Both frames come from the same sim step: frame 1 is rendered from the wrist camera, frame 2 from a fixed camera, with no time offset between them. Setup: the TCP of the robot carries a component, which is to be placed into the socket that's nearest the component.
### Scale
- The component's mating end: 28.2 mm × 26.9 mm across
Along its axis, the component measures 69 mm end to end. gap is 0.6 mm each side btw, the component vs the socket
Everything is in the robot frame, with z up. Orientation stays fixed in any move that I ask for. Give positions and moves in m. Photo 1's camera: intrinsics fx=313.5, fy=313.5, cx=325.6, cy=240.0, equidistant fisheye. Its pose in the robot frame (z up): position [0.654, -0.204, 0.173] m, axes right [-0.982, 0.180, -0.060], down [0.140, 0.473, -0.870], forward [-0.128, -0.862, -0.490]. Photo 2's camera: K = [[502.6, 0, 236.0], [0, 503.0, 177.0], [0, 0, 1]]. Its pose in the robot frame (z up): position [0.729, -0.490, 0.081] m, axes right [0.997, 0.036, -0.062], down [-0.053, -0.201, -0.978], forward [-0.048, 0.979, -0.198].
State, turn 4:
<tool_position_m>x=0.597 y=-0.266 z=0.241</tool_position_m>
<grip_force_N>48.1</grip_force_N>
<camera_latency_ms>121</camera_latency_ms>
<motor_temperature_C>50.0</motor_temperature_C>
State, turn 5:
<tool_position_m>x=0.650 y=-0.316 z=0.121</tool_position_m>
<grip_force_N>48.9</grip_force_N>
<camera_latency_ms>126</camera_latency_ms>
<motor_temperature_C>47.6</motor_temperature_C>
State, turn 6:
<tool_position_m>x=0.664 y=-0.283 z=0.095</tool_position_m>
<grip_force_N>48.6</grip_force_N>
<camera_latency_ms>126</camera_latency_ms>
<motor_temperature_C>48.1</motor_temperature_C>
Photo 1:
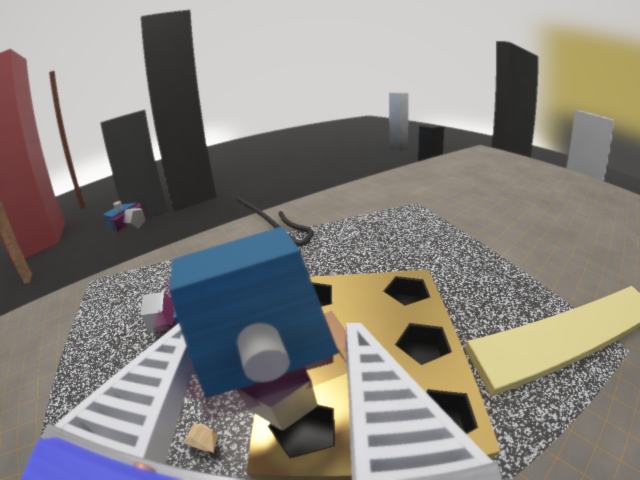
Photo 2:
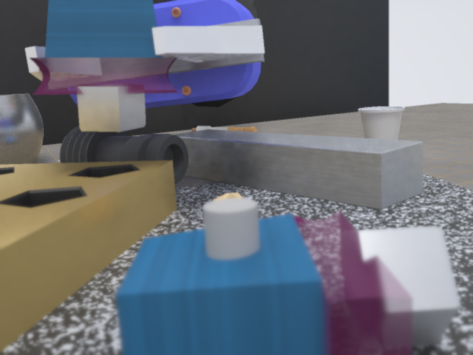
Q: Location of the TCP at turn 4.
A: x=0.597 y=-0.266 z=0.241
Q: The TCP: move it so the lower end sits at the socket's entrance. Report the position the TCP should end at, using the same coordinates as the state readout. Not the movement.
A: x=0.658 y=-0.279 z=0.076
